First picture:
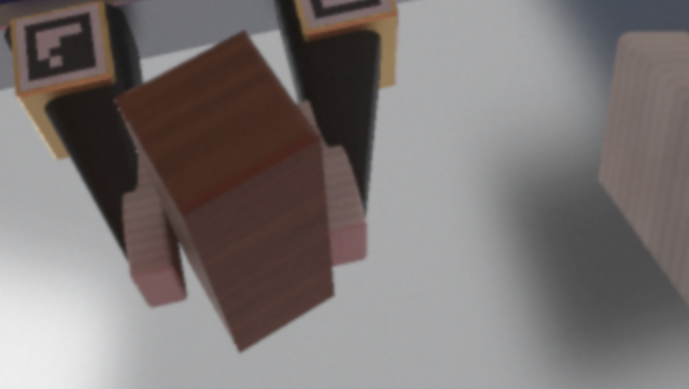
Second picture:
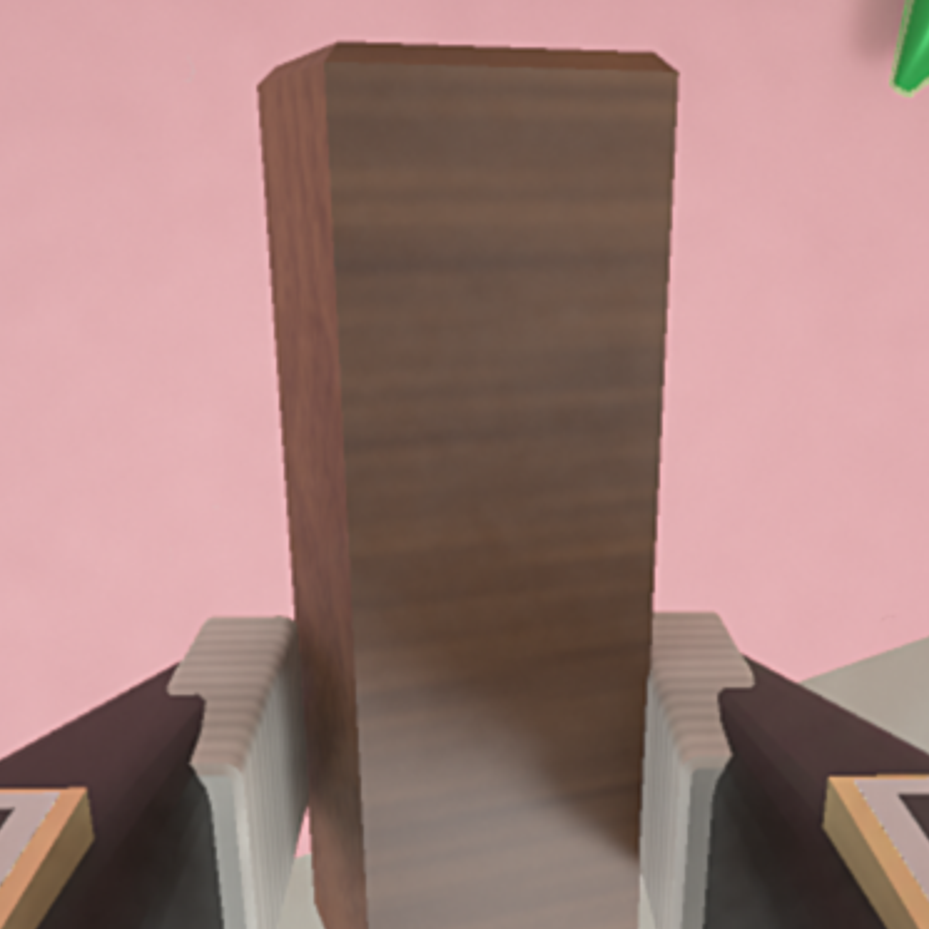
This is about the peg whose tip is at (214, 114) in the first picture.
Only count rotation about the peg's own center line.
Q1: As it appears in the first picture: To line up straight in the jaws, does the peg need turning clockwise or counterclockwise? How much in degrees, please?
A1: clockwise, 19°
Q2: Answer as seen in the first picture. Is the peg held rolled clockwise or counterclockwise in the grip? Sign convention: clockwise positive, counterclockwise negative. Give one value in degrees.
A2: -19
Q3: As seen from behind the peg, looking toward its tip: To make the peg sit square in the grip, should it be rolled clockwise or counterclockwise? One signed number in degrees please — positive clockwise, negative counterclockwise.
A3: -19
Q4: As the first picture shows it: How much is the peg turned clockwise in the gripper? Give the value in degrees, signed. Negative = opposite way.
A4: -19
